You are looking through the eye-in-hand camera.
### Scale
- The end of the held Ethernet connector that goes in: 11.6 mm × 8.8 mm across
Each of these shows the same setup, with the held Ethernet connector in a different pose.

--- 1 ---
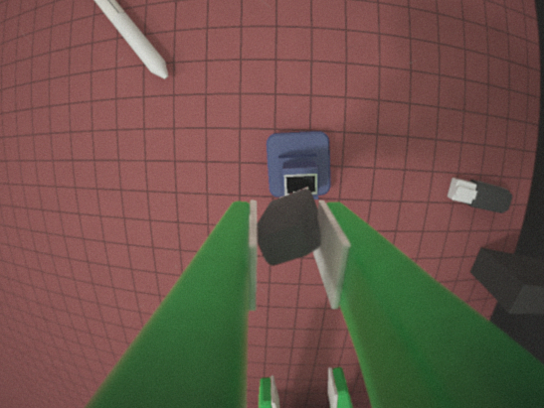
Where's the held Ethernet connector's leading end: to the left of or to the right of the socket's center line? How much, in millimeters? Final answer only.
2.2 mm left
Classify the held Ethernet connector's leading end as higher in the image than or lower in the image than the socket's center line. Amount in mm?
3.1 mm lower
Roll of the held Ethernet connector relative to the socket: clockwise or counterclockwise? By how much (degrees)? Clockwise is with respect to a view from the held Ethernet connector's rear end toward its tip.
19.2 degrees counterclockwise
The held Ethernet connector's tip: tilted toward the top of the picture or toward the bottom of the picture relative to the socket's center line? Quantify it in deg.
3.6 degrees down
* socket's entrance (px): (300, 184)
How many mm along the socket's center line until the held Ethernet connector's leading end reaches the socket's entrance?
Unclear when looking along the axis: roughly 3 to 17 mm. A look from the side would help.

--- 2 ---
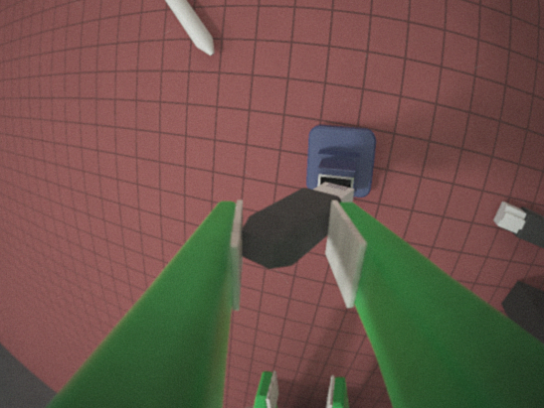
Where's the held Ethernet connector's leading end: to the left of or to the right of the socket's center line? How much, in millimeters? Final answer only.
1.8 mm right
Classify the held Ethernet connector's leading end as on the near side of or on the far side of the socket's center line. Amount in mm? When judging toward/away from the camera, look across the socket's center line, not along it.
0.2 mm to the near side
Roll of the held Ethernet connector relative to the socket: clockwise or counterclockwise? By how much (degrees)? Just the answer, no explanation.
0.0 degrees
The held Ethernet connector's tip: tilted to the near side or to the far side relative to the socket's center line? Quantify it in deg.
3.0 degrees to the near side
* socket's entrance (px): (335, 186)
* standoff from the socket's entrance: 7.9 mm

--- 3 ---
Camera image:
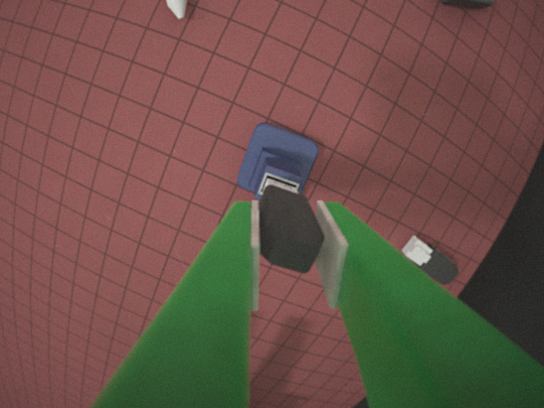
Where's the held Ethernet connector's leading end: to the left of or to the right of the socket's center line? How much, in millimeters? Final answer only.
0.2 mm left
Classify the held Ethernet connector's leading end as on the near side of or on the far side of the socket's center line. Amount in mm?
0.2 mm to the far side
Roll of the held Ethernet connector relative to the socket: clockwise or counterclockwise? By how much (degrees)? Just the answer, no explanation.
0.0 degrees
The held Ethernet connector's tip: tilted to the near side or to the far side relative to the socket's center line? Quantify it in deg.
0.4 degrees to the near side
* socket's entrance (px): (278, 188)
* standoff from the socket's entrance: 1.8 mm

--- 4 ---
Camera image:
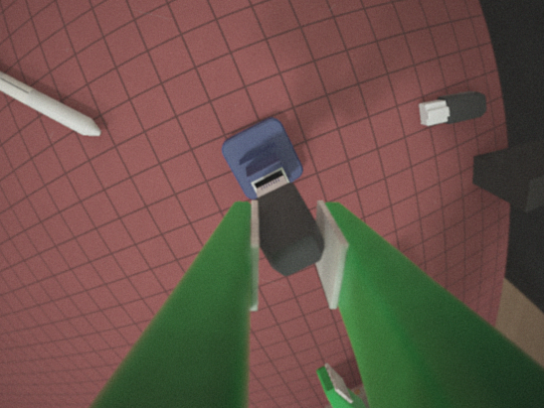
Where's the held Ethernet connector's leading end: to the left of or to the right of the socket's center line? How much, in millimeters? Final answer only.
0.1 mm right
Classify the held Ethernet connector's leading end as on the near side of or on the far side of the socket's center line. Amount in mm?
0.3 mm to the near side
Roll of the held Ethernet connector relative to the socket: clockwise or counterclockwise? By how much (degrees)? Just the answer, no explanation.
0.0 degrees
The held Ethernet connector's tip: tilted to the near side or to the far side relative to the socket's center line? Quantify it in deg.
0.1 degrees to the far side
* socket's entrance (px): (271, 184)
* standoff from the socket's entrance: 7.1 mm

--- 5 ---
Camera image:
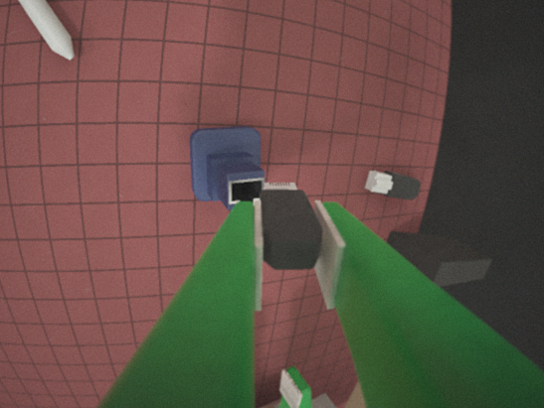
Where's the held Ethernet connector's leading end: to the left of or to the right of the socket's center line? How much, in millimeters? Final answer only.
11.7 mm right
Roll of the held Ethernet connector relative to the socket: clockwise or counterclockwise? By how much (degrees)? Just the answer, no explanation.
0.0 degrees
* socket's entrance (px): (246, 190)
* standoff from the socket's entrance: 3.6 mm

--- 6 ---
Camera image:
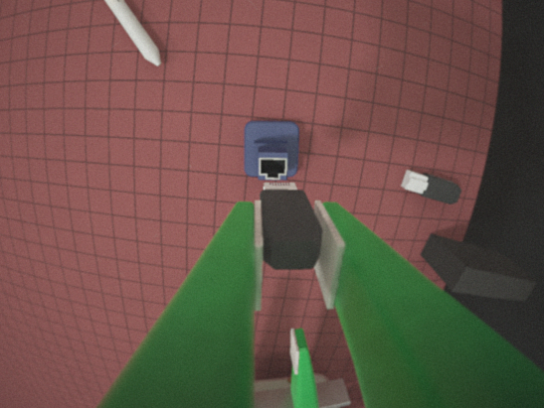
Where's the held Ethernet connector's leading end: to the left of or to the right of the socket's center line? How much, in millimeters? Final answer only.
0.0 mm
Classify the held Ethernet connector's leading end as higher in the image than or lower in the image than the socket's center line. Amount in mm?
0.0 mm
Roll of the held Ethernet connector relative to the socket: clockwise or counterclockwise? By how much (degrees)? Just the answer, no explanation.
0.0 degrees
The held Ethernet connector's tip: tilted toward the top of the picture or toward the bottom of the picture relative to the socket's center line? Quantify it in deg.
0.0 degrees
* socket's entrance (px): (273, 166)
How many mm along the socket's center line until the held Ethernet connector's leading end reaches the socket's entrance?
Unclear when looking along the axis: roughly 27 to 43 mm. A look from the side would help.

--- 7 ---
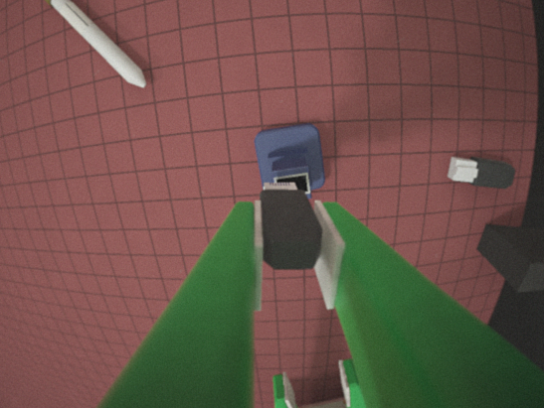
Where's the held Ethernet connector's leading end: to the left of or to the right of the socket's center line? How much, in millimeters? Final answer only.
5.4 mm left
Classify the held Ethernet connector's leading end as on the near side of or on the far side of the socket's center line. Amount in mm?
1.2 mm to the near side
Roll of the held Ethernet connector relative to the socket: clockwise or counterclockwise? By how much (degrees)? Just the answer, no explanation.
10.8 degrees clockwise
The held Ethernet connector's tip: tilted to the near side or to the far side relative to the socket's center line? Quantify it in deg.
0.7 degrees to the far side
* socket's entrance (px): (292, 185)
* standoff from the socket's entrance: 8.9 mm

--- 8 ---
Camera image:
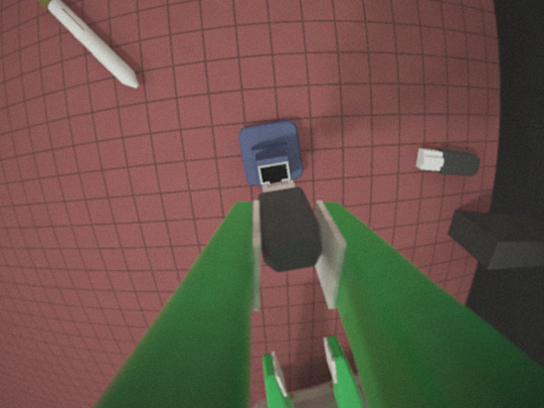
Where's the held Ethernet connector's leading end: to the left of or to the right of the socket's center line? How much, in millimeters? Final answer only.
0.1 mm right
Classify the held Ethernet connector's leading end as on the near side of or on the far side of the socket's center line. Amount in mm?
0.1 mm to the far side
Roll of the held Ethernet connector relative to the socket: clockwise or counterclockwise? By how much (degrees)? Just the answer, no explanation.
0.0 degrees
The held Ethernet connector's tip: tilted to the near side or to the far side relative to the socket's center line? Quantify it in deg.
0.1 degrees to the near side
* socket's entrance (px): (274, 173)
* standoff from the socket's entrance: 25.1 mm
